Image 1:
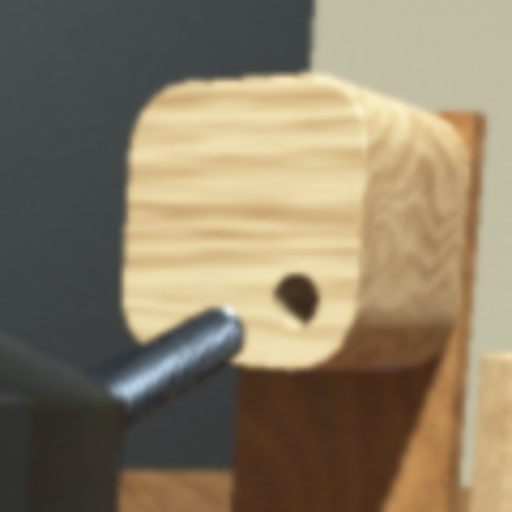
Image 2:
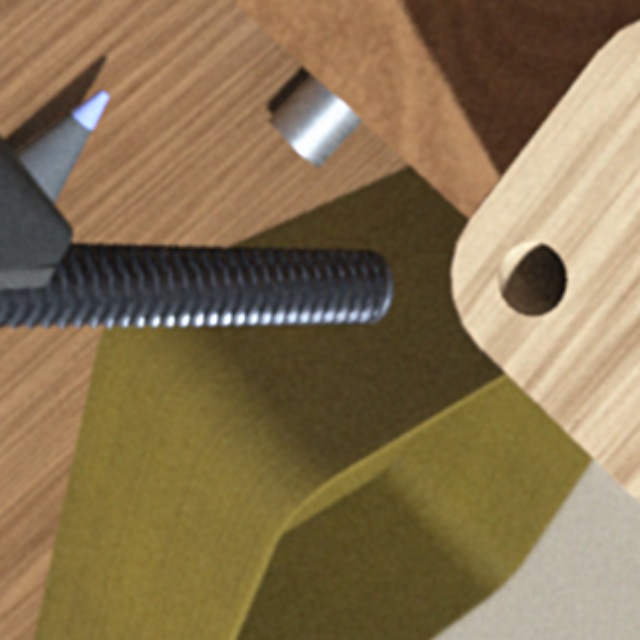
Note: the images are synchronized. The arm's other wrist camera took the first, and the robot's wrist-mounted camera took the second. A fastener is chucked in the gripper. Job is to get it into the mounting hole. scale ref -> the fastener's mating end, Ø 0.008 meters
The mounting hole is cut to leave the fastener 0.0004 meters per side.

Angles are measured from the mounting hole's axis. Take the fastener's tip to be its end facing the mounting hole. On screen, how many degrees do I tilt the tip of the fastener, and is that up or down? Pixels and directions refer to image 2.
2°, up
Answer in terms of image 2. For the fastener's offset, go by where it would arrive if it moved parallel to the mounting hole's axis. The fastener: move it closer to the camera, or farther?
Closer
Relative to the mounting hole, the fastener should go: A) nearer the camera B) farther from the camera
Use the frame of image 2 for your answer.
A
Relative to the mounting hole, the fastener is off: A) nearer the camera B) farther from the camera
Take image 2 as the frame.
B
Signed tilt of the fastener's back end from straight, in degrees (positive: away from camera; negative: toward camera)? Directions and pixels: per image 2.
+18°
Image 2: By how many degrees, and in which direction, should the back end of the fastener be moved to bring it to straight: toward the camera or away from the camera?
18°, toward the camera
